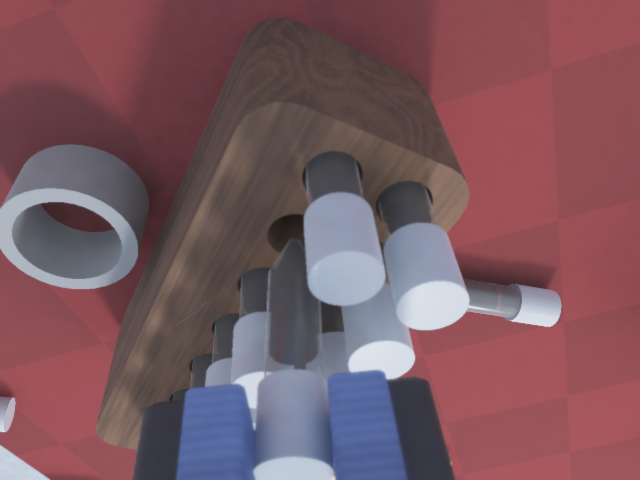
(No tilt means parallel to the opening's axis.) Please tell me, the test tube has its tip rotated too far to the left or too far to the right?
Too far to the right.
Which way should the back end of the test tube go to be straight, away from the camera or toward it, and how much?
Toward the camera, 3.4 degrees.
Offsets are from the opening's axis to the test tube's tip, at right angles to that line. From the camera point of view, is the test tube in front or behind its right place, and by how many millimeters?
Behind, 1.6 mm
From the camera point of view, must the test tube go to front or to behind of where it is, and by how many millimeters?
To front, 1.6 mm
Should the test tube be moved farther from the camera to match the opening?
No
